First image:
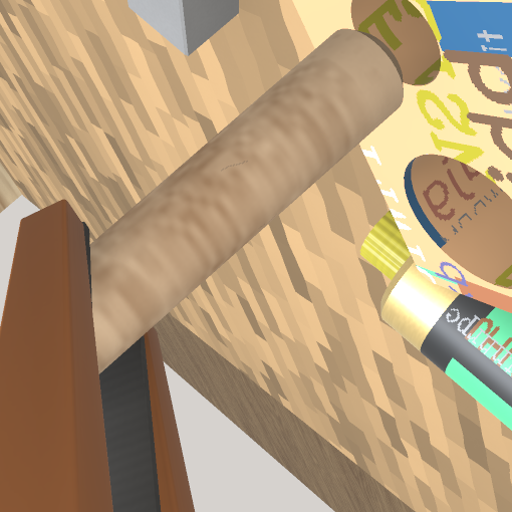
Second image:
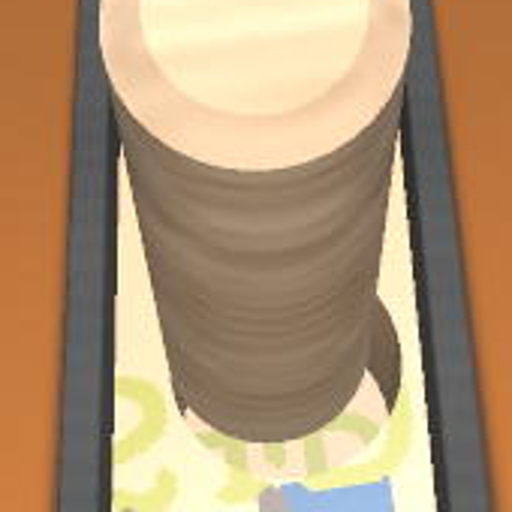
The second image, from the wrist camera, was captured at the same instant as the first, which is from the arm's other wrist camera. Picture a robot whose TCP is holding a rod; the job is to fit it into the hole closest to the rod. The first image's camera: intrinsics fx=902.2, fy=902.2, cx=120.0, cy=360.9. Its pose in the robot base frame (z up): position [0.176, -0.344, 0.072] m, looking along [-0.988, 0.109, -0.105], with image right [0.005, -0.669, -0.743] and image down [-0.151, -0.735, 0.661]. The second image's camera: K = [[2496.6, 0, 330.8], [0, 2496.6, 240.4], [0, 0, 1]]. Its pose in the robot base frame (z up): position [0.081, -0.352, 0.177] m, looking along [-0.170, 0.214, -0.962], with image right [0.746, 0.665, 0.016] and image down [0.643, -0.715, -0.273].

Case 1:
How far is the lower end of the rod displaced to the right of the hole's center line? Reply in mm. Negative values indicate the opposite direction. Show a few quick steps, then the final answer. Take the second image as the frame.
Tip at [267, 349], hole at [285, 364]
Gap along the axis ≈ 4.4 mm
Pushed straight in, it lands at [268, 363]
Its miss has a component of 17.7 px to the left
Scale that way ≈ 13.59 px/mm
Offset = 17.7 / 13.59 = 1.3 mm
So: -1.3
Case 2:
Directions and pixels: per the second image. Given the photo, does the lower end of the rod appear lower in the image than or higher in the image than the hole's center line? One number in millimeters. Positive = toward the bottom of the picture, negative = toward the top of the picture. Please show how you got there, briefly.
Tip at [267, 349], hole at [285, 364]
Gap along the axis ≈ 4.4 mm
Pushed straight in, it lands at [268, 363]
Its miss has a component of 0.7 px toward the top of the picture
Scale that way ≈ 13.25 px/mm
Offset = 0.7 / 13.25 = 0.1 mm
So: -0.1
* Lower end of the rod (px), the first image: [375, 62]
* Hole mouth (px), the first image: [394, 36]
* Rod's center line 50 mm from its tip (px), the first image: [121, 285]
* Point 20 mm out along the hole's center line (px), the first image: [295, 123]
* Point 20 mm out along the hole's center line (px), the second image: [285, 295]
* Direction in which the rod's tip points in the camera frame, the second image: [-0.02, 0.27, 0.96]
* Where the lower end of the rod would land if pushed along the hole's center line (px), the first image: [396, 44]
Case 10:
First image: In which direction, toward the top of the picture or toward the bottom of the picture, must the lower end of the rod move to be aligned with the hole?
Up
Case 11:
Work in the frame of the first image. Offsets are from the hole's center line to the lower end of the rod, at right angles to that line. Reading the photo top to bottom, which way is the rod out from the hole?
Toward the bottom
